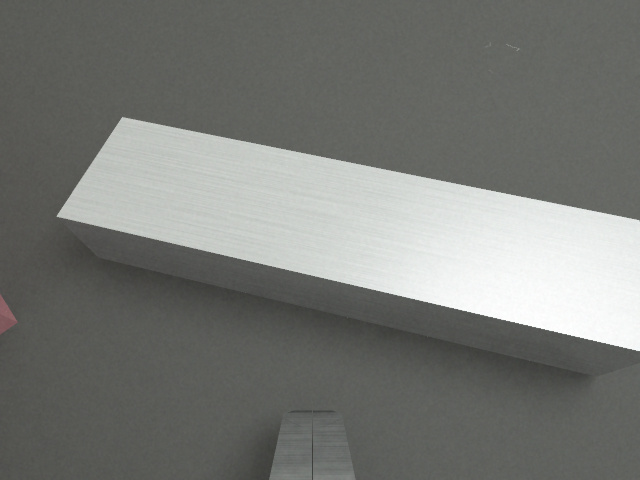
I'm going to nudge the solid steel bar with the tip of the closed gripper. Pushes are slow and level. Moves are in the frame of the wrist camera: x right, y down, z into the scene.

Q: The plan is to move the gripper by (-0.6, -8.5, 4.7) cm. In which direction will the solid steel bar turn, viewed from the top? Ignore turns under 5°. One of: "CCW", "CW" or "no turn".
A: CW

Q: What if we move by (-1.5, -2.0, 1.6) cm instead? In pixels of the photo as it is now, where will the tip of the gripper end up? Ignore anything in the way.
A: (259, 327)

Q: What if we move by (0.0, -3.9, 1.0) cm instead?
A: (313, 261)
